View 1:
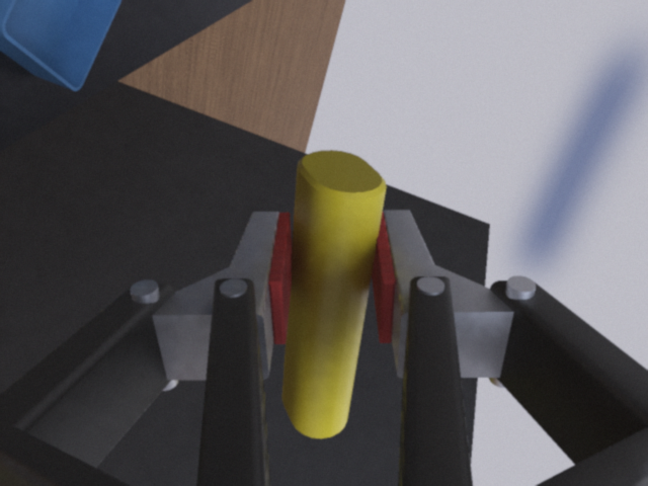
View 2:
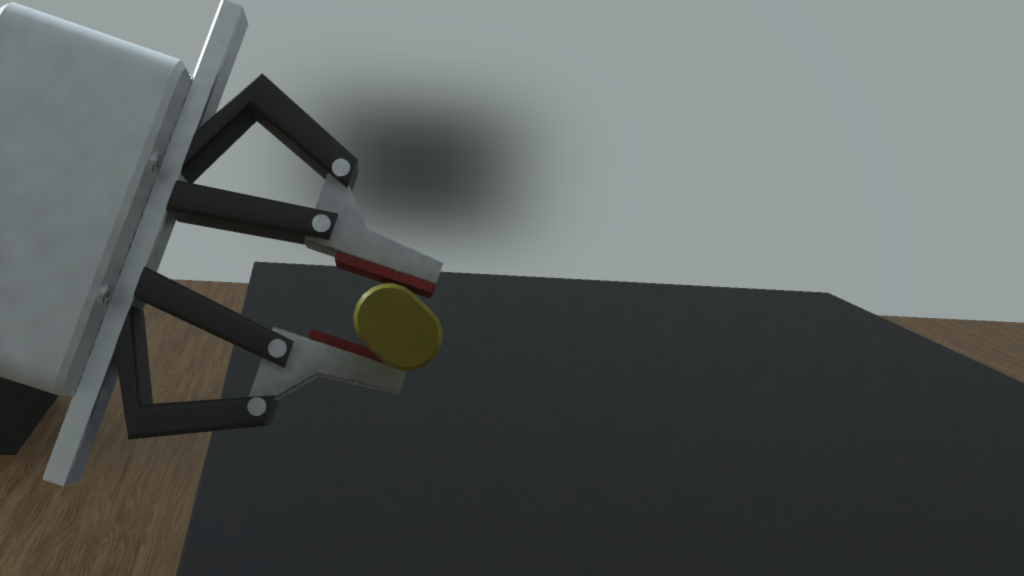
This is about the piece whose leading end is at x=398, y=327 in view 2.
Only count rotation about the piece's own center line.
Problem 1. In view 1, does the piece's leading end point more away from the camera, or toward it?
Away
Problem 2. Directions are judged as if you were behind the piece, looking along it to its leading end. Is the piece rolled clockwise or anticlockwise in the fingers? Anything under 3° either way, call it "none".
Anticlockwise
